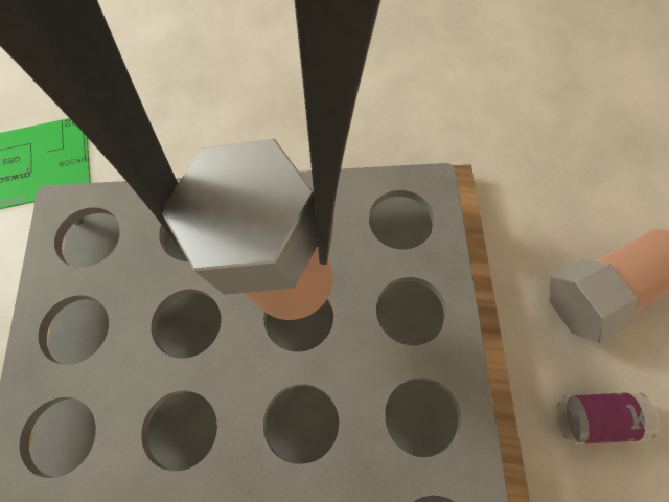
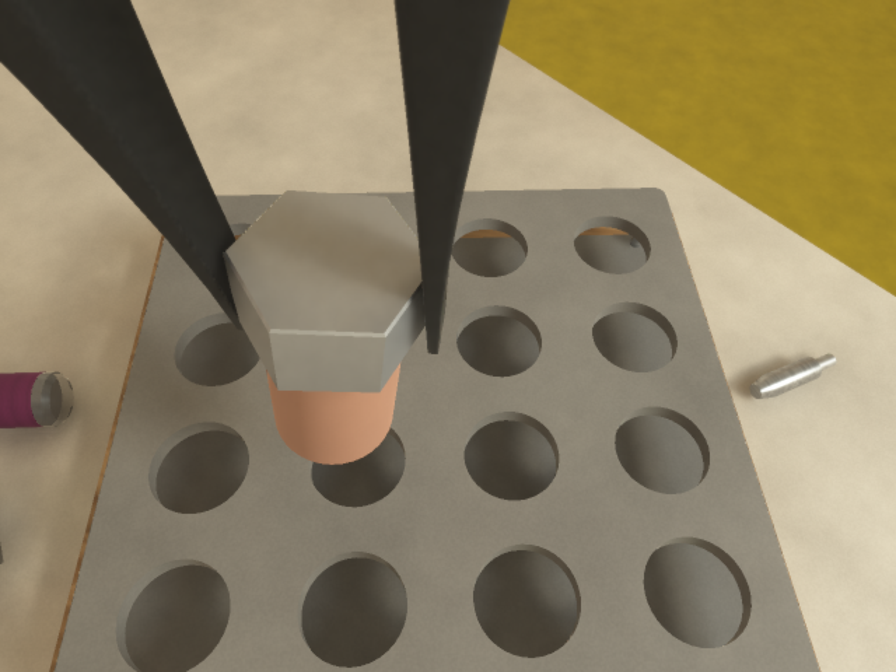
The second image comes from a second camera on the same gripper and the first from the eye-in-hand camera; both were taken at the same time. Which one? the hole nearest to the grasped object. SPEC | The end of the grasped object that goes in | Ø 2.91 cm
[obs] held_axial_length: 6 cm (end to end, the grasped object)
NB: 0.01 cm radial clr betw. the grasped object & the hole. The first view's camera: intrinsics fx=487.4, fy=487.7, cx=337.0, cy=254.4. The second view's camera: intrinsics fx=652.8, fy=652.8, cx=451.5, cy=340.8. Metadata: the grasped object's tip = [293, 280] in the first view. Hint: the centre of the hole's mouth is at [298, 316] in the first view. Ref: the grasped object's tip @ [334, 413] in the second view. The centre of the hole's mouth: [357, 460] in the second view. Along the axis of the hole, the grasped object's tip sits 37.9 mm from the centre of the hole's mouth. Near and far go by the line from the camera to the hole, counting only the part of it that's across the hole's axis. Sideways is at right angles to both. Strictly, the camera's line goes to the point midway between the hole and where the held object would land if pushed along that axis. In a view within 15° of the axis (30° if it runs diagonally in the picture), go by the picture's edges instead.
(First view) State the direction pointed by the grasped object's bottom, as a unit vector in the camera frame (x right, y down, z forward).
[0.14, 0.35, 0.92]
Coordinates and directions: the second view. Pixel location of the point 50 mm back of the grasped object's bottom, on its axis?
[333, 293]
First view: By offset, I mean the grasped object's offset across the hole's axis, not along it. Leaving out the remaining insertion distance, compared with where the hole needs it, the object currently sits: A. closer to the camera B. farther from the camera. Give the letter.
B
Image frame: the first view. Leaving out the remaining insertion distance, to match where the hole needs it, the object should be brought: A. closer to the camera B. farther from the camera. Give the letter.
A
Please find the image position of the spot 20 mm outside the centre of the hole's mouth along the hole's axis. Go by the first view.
[293, 303]
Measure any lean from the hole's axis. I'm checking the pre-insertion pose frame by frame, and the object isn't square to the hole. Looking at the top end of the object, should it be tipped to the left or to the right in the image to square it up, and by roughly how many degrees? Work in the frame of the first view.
To the right, about 6°
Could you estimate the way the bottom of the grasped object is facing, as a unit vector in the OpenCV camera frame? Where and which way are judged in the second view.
[-0.14, 0.55, 0.82]
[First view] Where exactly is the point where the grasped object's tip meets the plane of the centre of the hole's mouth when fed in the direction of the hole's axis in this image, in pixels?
[303, 308]
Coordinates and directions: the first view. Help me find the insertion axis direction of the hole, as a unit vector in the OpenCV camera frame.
[0.02, 0.36, 0.93]
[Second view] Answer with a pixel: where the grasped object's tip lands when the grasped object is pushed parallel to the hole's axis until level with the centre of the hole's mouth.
[350, 470]
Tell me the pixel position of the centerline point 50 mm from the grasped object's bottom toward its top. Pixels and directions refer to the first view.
[249, 219]
